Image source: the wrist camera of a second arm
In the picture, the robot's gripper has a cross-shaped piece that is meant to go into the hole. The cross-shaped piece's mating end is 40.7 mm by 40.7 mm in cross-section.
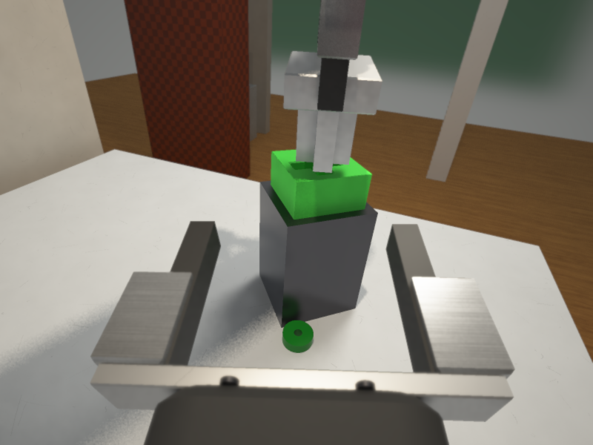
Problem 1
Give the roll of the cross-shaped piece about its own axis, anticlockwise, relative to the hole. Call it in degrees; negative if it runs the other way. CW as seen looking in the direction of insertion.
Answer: -24

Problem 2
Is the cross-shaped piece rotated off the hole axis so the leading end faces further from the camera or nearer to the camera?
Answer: Further

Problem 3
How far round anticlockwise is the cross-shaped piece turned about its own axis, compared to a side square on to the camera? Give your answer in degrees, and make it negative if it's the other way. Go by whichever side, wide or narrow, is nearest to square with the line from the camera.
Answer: +3

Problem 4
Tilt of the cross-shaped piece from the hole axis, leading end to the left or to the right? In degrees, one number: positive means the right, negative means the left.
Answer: +1

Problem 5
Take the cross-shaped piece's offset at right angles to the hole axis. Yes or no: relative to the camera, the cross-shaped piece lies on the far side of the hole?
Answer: No

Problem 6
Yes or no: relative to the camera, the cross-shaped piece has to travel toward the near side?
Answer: No
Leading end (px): [322, 158]
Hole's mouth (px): [315, 163]
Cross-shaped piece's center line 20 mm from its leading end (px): [324, 134]
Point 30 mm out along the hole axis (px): [319, 127]
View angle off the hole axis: 67°
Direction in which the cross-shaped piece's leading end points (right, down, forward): [-0.04, 0.77, 0.64]
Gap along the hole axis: 9 mm
